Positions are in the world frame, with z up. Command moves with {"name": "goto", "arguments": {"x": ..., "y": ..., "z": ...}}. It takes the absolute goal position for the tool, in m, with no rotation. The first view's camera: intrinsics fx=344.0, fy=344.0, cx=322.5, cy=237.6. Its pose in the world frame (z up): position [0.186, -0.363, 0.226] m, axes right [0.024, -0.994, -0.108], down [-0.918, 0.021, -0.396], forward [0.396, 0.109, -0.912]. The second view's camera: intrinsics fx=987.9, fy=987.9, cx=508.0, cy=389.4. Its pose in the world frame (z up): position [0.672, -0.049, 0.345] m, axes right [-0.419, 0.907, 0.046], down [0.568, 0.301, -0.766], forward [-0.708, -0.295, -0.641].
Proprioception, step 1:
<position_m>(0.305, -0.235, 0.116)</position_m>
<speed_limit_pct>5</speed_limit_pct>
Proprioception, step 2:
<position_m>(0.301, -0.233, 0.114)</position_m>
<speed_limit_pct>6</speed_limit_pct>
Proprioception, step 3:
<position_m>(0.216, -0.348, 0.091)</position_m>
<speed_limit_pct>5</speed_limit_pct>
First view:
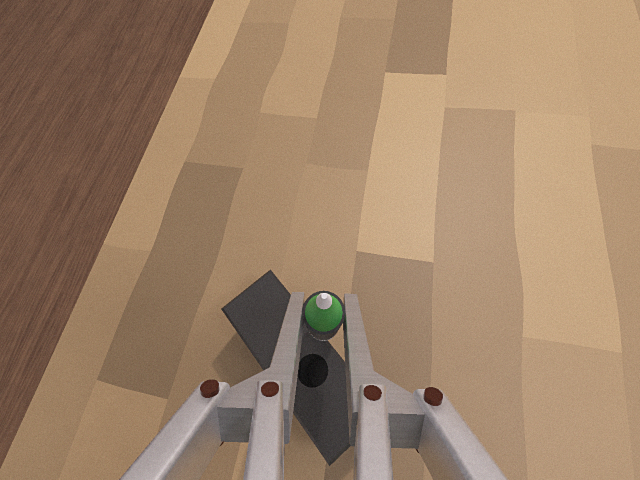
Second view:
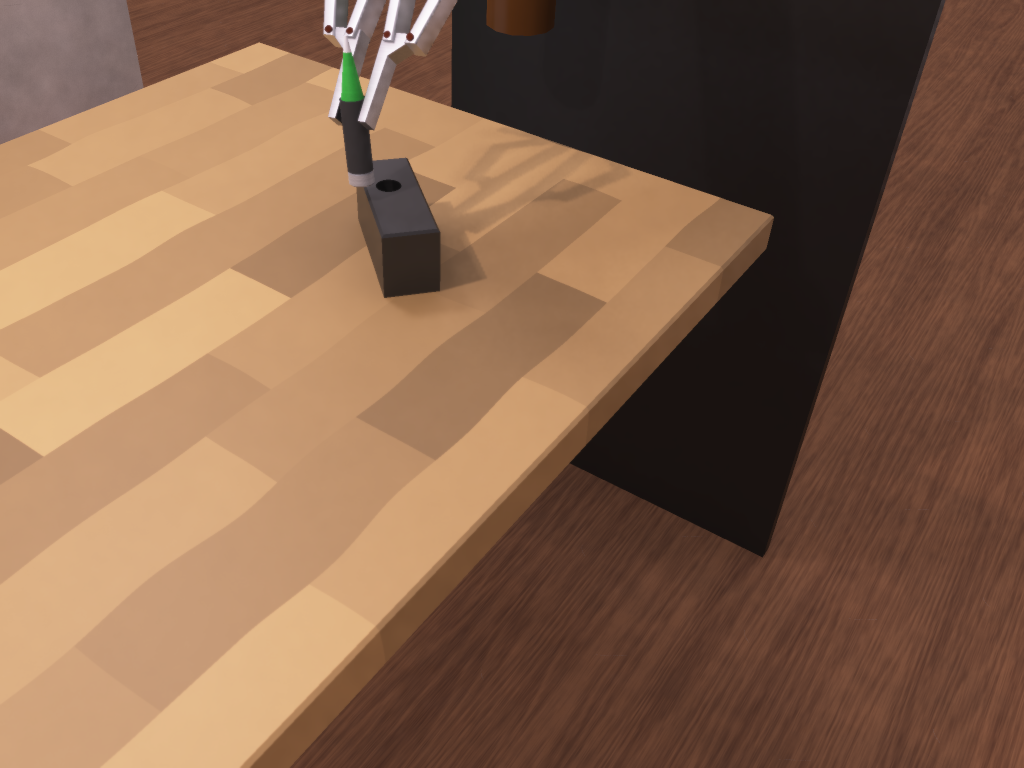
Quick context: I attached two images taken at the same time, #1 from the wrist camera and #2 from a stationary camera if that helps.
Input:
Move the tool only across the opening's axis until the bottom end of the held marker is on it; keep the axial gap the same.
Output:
{"name": "goto", "arguments": {"x": 0.195, "y": -0.342, "z": 0.091}}

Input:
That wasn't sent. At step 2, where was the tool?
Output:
(0.301, -0.233, 0.114)

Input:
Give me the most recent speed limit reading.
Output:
5%

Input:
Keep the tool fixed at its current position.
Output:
{"name": "goto", "arguments": {"x": 0.216, "y": -0.348, "z": 0.091}}
